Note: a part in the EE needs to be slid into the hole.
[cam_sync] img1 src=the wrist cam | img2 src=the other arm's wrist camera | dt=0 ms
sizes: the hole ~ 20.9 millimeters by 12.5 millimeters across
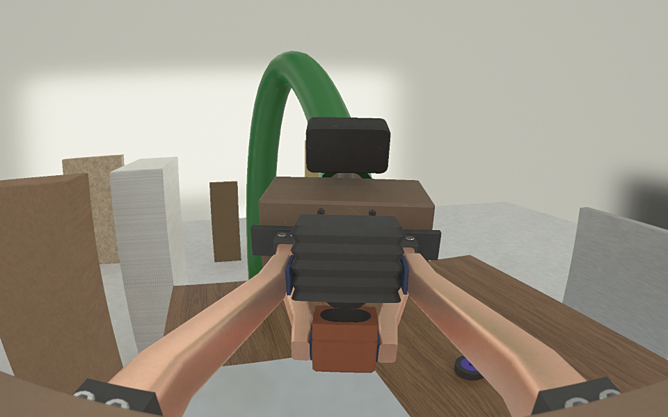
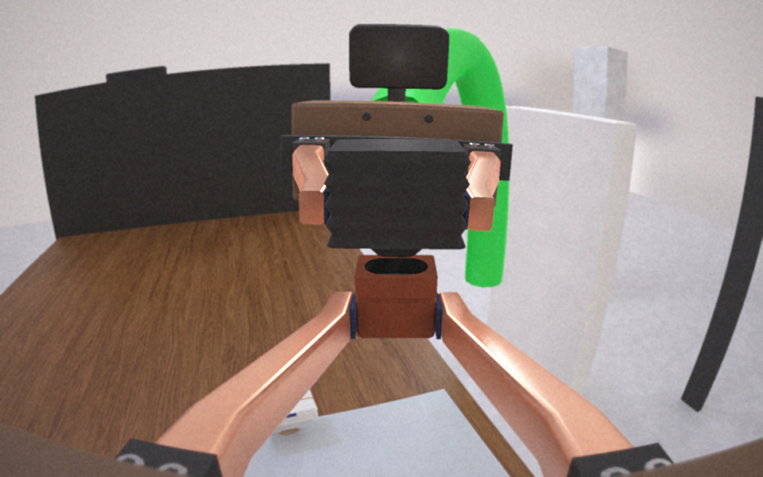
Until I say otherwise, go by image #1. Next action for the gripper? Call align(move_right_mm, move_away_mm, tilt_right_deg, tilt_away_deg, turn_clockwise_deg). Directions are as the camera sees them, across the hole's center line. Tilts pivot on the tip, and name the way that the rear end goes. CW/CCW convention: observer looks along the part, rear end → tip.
align(0.0, 0.0, 0, 0, 0)
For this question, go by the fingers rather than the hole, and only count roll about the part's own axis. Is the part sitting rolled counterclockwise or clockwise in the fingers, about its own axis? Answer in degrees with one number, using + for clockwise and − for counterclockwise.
0.0
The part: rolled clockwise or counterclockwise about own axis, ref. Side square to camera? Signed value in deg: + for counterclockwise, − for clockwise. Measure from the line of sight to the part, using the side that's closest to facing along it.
+0.7
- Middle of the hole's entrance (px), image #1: (345, 315)
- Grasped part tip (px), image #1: (345, 304)
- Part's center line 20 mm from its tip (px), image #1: (347, 257)
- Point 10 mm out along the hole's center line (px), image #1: (346, 292)
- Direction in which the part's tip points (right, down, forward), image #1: [-0.02, 0.98, 0.18]
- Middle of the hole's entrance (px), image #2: (396, 265)
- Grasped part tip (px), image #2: (396, 252)
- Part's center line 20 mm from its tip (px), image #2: (396, 192)
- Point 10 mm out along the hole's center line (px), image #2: (396, 237)
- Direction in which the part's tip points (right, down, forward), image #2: [0.00, 0.93, 0.38]
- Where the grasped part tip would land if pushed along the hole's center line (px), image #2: (396, 265)
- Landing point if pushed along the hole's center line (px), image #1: (345, 315)
